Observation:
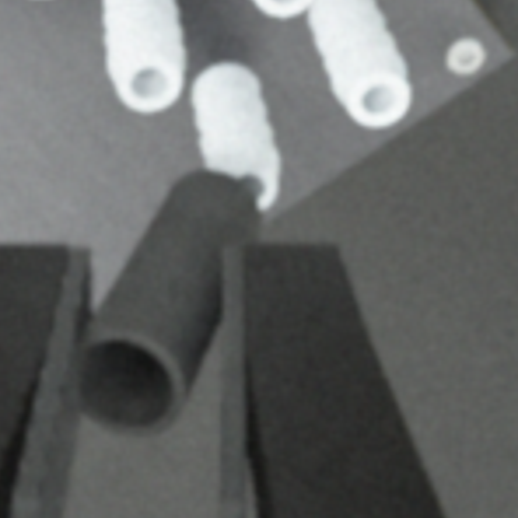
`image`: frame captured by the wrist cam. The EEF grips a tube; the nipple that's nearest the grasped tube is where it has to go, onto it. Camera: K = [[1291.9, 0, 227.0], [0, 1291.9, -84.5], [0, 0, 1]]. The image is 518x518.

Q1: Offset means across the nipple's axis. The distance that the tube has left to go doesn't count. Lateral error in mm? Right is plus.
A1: -4 mm
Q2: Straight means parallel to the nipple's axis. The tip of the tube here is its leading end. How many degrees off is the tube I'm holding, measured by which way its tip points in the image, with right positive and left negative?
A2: 19°
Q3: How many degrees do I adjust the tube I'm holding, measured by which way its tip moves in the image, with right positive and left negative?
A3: -19°
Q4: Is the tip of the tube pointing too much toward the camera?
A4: No
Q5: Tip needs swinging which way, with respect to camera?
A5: Toward the camera.
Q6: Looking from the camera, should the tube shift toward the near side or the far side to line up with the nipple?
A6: Far side
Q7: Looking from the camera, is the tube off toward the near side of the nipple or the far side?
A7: Near side
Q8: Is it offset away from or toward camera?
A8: Toward
